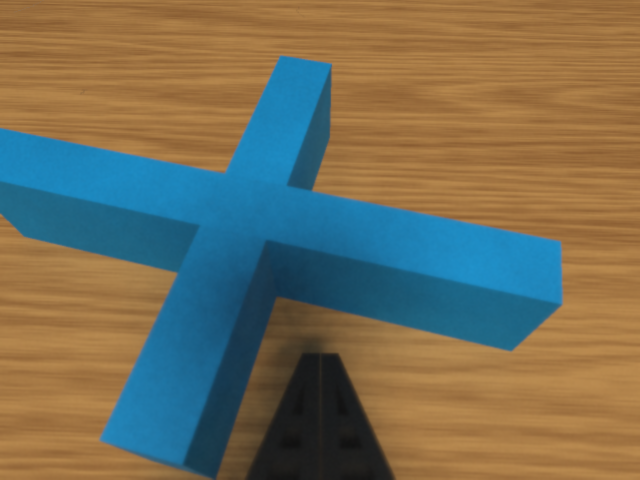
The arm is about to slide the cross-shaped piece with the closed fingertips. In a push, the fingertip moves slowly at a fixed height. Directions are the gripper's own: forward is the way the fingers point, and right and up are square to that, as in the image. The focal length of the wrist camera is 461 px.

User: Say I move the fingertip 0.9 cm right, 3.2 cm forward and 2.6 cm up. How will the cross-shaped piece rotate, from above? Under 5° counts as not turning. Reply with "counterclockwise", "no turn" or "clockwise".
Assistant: counterclockwise
